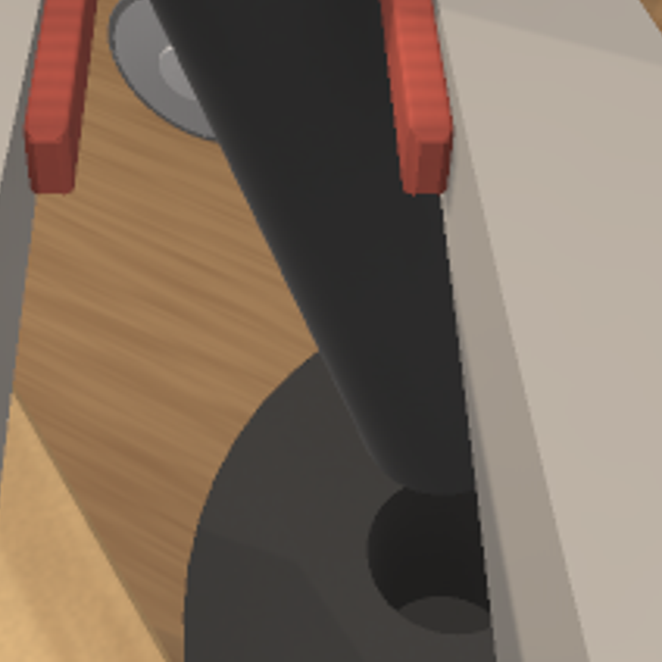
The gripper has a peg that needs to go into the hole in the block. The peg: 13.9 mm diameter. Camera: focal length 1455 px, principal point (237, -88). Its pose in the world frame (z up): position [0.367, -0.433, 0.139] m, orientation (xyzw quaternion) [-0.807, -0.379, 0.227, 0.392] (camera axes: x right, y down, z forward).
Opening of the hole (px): (450, 552)
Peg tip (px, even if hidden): (454, 424)
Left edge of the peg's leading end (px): (392, 427)
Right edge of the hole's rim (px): (534, 560)
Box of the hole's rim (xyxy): [367, 477, 534, 634]
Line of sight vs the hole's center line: 30°
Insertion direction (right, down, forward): [0.07, 0.81, 0.59]
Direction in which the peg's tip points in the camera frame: [0.31, 0.75, 0.58]
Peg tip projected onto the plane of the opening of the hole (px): (450, 552)
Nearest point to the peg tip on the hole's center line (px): (454, 424)
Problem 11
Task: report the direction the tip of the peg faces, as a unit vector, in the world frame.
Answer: [0.13, 0.21, -0.97]
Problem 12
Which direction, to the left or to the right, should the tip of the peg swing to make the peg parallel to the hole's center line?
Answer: Left
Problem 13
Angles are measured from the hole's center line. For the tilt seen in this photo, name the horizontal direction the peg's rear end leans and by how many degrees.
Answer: Left, 14°
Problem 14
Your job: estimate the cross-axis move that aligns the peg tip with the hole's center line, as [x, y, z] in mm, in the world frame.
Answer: [0.0, 0.0, 0.0]
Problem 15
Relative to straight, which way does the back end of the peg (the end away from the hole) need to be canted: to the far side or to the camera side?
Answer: Far side
